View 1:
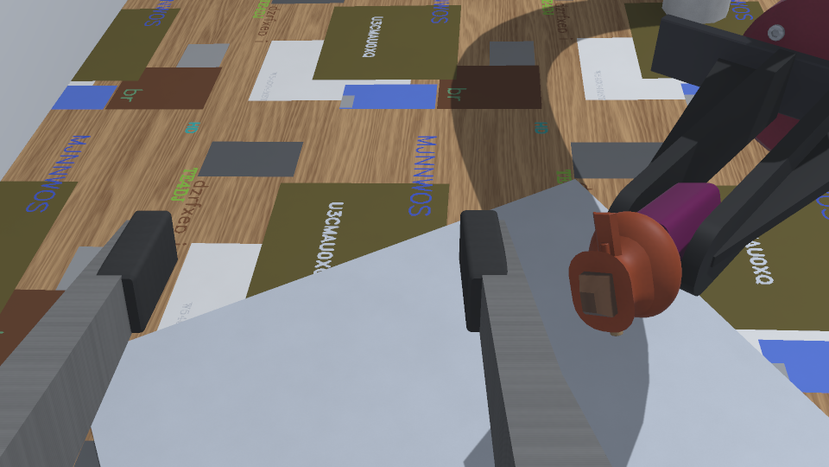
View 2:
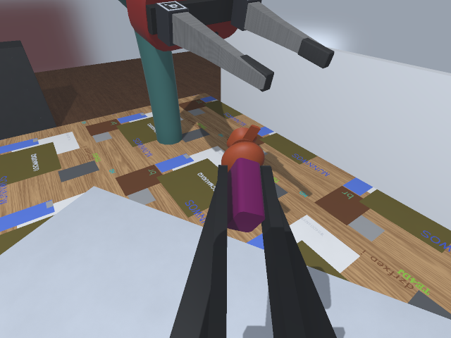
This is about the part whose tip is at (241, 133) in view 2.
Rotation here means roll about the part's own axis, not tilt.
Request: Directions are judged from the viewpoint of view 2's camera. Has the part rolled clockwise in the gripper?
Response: Yes
